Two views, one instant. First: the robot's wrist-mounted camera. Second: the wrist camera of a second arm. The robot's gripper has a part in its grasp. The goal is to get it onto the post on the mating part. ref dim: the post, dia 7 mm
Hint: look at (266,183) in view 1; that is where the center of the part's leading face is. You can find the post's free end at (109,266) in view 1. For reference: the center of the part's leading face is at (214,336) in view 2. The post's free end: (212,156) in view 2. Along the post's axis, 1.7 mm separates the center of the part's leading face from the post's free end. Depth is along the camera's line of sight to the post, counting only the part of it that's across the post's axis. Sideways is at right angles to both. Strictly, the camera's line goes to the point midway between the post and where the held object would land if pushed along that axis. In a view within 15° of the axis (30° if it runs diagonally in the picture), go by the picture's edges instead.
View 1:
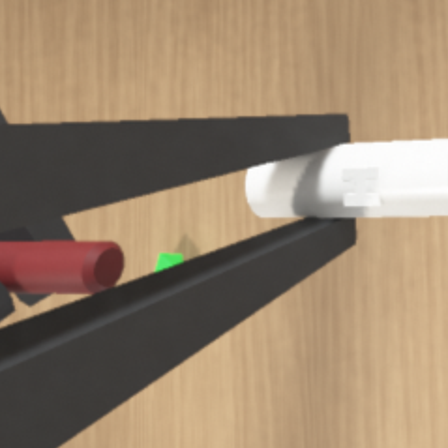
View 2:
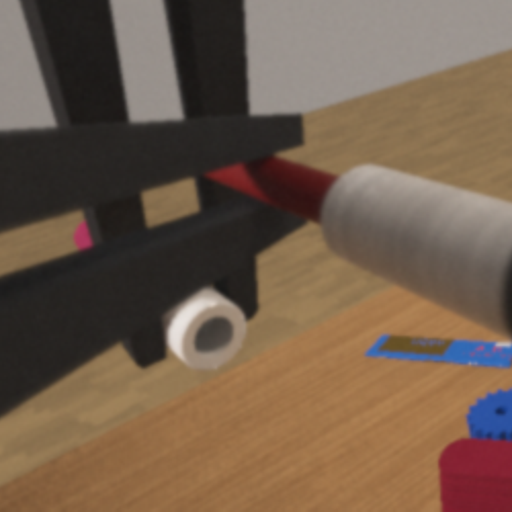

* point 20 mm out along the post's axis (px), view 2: (174,142)
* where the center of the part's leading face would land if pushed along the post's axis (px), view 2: (217,339)
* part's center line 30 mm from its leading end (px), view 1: (419,178)
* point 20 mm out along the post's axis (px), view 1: (236,266)

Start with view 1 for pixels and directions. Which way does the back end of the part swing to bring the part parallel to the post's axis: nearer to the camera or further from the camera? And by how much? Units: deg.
0 degrees

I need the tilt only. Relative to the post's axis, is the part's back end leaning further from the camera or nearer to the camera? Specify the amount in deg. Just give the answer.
0 degrees
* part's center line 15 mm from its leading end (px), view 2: (185,312)

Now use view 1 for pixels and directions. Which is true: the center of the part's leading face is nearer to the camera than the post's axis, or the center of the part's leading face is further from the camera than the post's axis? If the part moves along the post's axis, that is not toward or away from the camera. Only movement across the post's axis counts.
further

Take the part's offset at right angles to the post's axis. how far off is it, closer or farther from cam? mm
farther, 31.0 mm
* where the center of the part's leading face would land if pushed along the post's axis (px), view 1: (258,183)
